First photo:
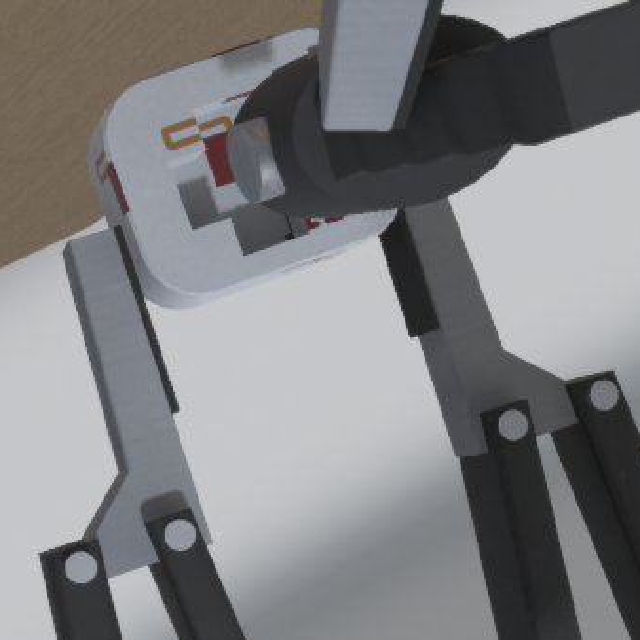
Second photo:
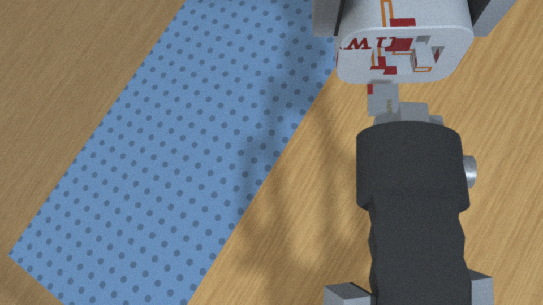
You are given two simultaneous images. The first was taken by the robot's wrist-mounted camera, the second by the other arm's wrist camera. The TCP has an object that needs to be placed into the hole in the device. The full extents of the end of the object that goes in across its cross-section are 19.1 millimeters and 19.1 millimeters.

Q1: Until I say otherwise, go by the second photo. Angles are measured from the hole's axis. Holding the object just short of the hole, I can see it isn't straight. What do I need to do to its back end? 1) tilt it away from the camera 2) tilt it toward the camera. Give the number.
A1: 1
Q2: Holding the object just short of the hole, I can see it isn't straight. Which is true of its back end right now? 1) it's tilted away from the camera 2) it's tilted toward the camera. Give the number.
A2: 2
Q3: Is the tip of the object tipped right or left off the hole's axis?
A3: Right
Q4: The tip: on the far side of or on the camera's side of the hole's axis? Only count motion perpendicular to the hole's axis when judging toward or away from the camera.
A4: Camera's side
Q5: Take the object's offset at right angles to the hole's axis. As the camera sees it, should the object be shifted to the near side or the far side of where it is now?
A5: the far side
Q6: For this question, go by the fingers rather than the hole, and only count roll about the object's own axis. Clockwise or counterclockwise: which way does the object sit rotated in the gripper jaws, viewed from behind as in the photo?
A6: Counterclockwise
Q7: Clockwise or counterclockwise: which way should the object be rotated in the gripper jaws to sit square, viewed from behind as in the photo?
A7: Clockwise
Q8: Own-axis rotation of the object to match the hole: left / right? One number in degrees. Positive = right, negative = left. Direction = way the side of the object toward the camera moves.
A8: -0.4
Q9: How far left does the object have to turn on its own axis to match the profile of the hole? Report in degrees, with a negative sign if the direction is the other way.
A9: 0.4
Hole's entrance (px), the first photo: (251, 172)
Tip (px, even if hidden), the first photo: (316, 137)
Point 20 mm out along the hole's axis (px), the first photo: (288, 139)
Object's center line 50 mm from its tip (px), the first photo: (525, 83)
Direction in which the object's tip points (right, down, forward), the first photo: [-0.28, -0.13, 0.95]
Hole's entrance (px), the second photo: (405, 56)
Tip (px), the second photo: (406, 120)
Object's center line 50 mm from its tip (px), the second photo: (418, 290)
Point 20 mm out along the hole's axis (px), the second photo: (412, 112)
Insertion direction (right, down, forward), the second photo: [0.00, -0.93, 0.37]
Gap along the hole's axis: 23.2 mm
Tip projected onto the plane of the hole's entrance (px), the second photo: (398, 54)
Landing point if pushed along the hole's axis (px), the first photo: (270, 174)
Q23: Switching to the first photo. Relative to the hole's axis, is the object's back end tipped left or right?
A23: Right
